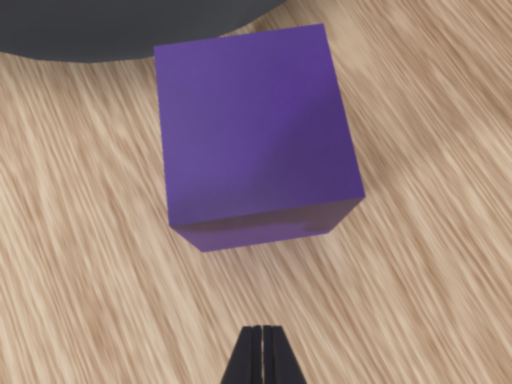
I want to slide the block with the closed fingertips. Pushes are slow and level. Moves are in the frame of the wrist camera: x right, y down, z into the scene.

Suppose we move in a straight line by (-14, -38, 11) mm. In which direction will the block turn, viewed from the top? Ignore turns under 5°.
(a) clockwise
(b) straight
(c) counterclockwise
a
